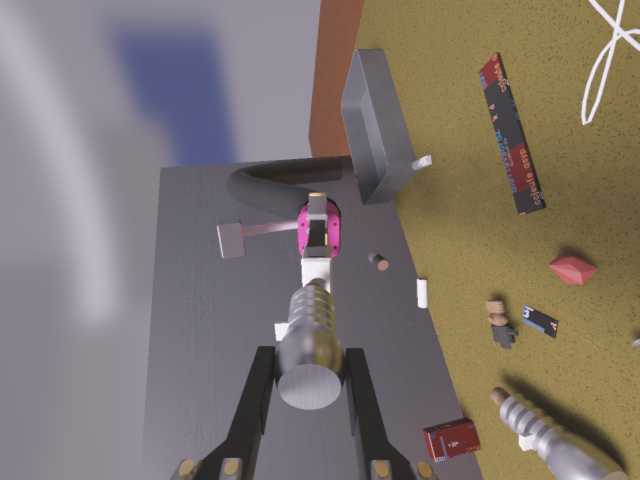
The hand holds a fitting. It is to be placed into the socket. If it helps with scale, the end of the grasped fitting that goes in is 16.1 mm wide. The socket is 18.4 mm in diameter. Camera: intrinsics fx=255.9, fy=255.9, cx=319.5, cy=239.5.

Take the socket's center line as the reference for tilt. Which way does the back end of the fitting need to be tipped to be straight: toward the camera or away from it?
The back end needs to be tipped toward the camera.

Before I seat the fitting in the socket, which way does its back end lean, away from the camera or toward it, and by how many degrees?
Away from the camera, by 2 degrees.

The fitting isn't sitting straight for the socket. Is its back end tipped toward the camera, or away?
Away

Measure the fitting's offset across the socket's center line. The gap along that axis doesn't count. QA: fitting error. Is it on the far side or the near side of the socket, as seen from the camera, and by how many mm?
Near side, 4.6 mm

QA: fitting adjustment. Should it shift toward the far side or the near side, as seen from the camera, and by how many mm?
Far side, 4.6 mm

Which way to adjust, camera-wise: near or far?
Far.

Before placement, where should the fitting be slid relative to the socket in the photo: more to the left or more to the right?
It should be slid more to the right.

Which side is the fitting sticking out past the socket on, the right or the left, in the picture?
left
